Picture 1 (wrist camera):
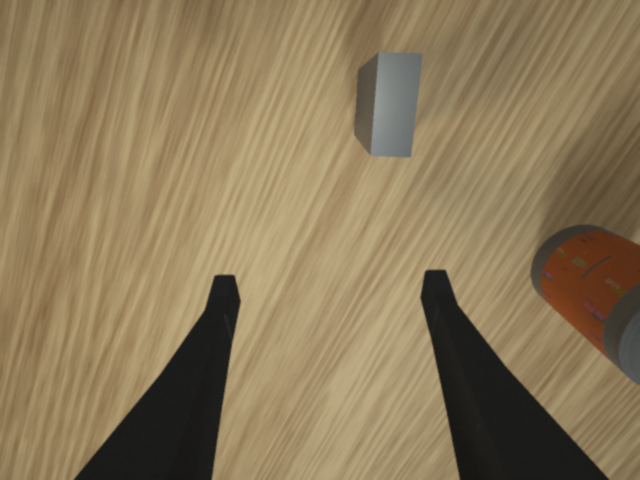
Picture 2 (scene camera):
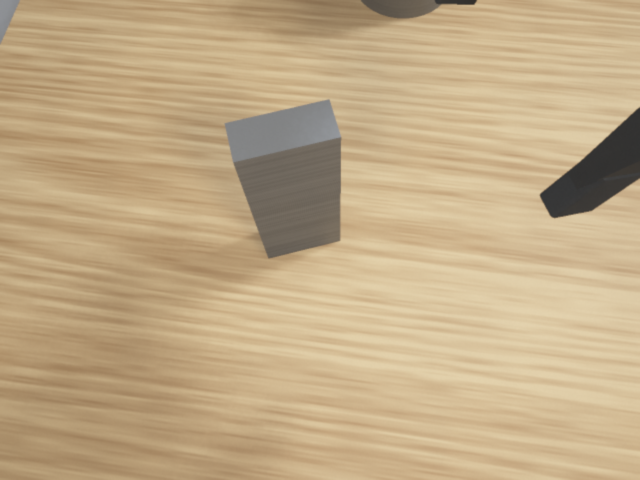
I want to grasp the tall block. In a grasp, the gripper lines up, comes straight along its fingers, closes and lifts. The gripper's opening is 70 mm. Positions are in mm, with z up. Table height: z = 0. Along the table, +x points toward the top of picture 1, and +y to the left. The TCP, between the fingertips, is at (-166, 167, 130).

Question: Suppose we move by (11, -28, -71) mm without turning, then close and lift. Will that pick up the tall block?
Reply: No.
